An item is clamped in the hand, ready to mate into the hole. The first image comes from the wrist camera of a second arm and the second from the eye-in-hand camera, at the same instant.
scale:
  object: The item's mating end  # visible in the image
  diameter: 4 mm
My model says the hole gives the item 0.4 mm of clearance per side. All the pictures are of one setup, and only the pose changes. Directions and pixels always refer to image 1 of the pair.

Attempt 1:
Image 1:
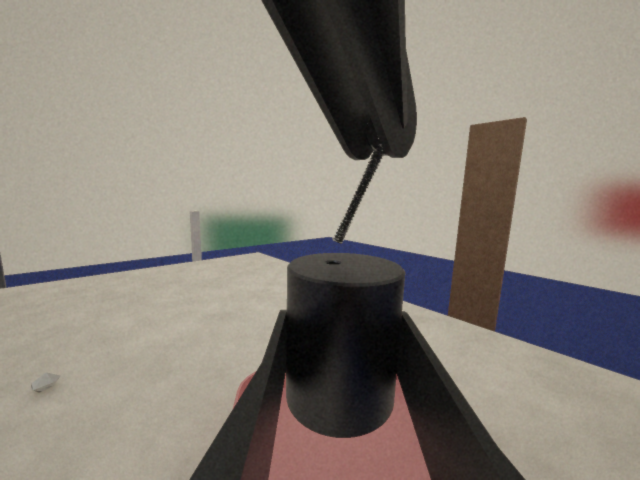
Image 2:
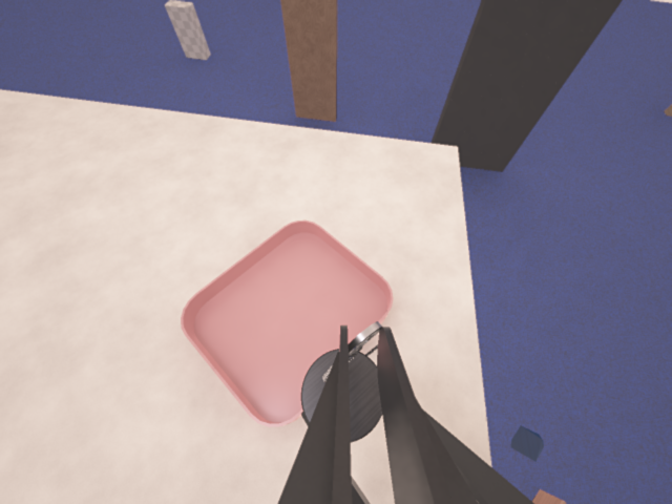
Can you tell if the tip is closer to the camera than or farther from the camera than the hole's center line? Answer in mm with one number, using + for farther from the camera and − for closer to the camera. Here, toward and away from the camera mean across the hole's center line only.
6
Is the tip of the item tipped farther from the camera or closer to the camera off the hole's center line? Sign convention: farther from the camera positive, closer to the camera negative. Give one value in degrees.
1
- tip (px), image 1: [337, 241]
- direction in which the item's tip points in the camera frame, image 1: [-0.42, 0.89, 0.17]
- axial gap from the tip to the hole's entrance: 6 mm

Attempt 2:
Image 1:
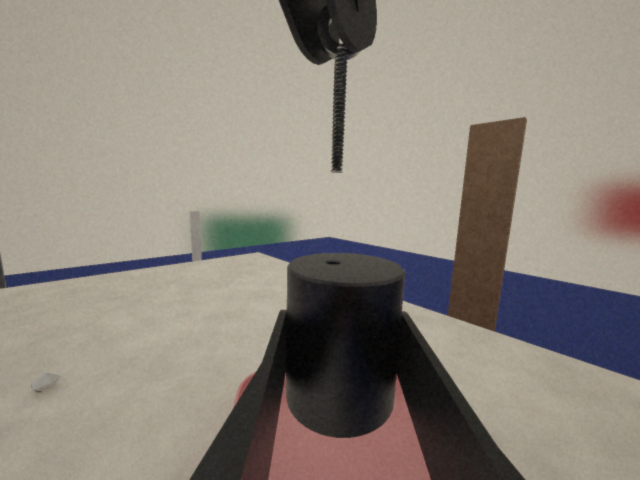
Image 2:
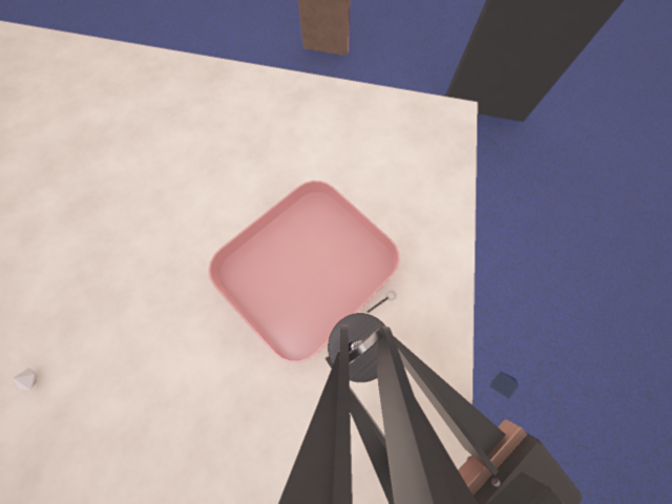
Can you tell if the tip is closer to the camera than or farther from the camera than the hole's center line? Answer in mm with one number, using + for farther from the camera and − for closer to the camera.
0
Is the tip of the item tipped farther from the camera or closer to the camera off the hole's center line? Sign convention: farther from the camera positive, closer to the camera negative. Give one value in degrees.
0
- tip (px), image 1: [336, 172]
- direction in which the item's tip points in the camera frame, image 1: [-0.04, 0.99, 0.17]
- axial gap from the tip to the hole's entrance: 29 mm
